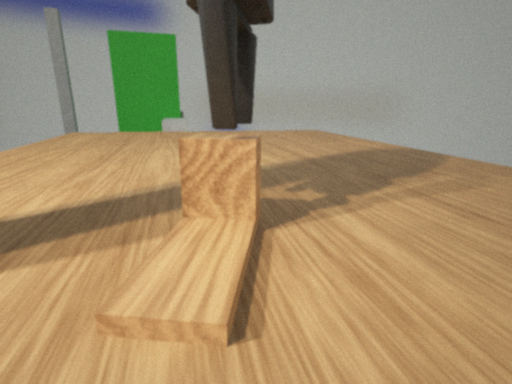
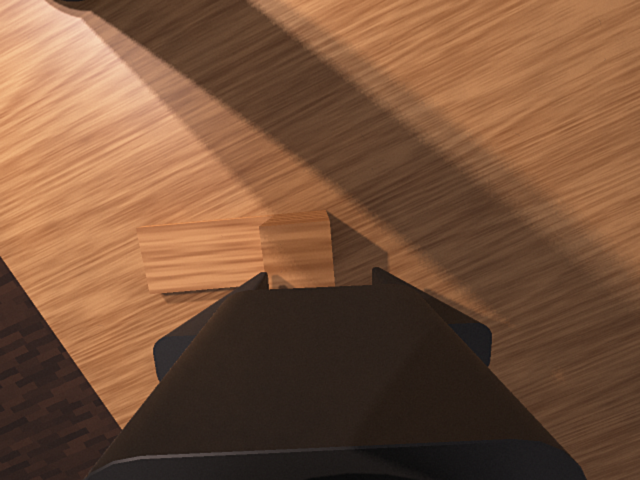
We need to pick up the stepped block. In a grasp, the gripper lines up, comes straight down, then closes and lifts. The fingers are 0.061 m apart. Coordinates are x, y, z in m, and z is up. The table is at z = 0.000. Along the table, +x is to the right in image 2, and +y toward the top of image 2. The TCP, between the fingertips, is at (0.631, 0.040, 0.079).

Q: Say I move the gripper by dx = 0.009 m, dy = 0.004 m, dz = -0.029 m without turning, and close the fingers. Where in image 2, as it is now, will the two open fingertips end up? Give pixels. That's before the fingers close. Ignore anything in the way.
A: (287, 265) and (376, 261)

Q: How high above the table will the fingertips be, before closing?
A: 0.050 m

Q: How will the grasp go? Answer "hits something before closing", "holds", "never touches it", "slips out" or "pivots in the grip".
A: hits something before closing

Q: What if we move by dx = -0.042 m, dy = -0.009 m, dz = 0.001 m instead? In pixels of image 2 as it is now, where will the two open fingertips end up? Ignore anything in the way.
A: (198, 301) and (301, 297)

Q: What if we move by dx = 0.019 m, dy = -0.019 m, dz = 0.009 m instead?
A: (301, 321) and (407, 316)
